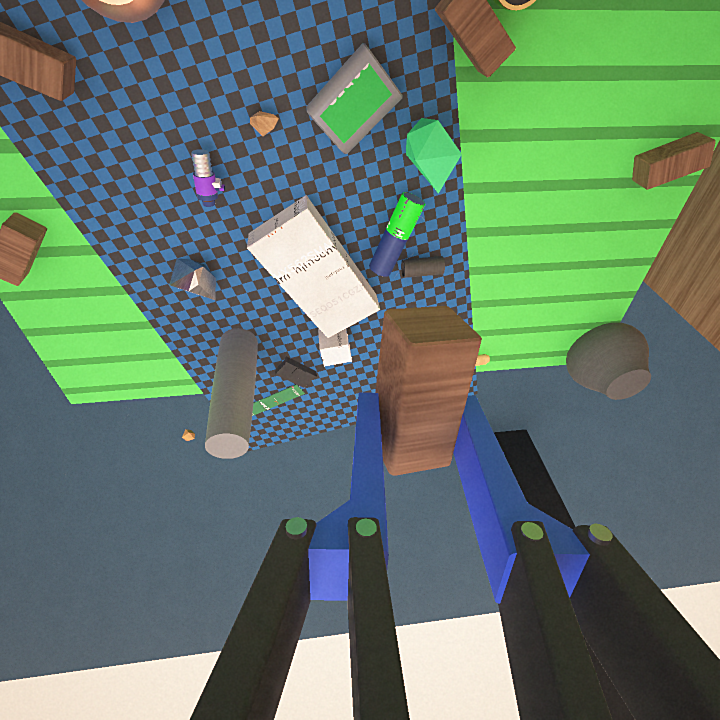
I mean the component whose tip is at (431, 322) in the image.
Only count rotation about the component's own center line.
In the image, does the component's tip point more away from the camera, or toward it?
toward
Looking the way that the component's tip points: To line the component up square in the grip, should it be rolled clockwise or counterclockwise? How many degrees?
counterclockwise, 16.7°
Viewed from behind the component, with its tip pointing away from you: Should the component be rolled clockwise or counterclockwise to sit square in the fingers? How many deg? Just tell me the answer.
counterclockwise, 16.7°
